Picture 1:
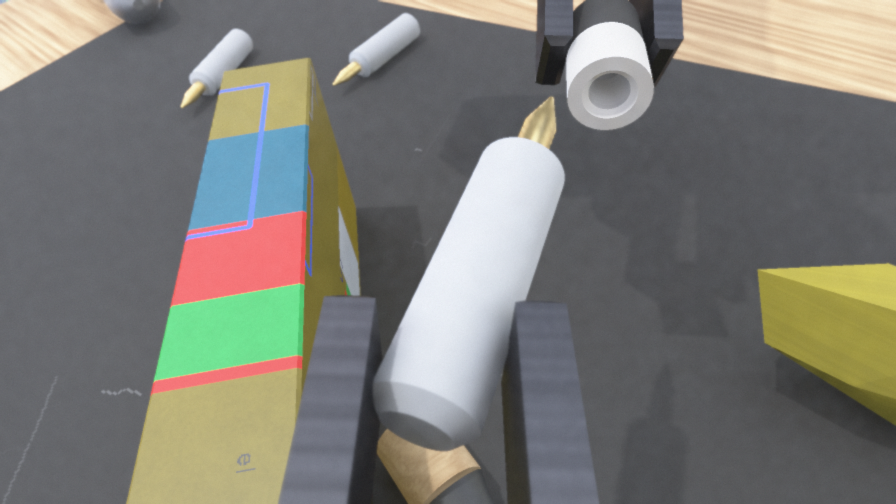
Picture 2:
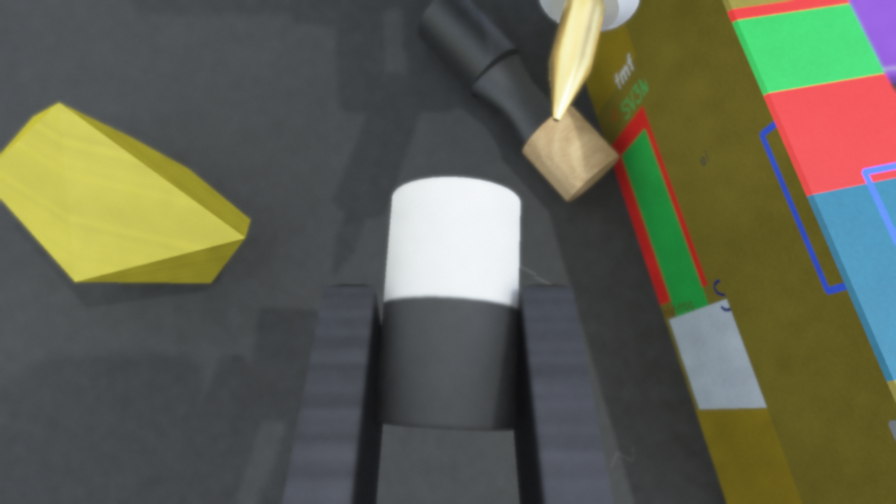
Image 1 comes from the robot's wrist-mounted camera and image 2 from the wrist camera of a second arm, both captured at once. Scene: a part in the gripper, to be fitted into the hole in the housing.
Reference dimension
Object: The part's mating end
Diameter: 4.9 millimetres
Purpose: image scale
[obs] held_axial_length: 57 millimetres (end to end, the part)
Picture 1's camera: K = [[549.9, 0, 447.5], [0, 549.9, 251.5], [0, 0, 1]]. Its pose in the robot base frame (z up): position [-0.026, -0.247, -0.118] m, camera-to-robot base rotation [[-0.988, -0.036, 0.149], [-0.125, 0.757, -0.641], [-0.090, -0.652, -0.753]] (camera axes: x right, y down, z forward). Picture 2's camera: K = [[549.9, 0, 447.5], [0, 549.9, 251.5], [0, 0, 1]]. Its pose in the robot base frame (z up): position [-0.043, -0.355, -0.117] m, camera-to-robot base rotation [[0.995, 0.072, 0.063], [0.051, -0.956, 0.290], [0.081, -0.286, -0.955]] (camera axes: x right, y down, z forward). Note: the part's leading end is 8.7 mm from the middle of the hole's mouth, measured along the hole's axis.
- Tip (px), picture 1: (551, 98)
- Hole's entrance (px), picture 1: (609, 95)
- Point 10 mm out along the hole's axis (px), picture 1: (614, 129)
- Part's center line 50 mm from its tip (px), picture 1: (439, 374)
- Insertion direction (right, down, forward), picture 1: [0.13, -0.74, 0.66]
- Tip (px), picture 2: (556, 119)
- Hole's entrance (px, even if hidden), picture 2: (456, 202)
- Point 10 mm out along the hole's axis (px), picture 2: (460, 122)
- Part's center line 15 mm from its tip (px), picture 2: (583, 13)
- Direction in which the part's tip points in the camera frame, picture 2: [-0.27, 0.91, -0.31]
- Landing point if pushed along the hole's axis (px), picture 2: (556, 194)
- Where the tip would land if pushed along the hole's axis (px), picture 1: (551, 70)
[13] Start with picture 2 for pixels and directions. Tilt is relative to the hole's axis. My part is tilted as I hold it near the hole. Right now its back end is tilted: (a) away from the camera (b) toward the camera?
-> a
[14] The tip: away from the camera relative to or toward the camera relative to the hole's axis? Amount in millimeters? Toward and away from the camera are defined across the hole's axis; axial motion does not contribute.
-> Toward, 3.1 mm
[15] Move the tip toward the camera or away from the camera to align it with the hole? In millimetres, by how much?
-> Away, 3.1 mm
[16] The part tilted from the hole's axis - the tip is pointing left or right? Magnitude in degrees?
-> Left, 12°
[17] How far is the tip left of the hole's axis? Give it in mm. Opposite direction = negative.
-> -10.8
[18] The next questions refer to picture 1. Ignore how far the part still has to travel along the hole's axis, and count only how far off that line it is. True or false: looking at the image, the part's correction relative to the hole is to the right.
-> True
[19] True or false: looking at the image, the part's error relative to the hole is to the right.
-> False
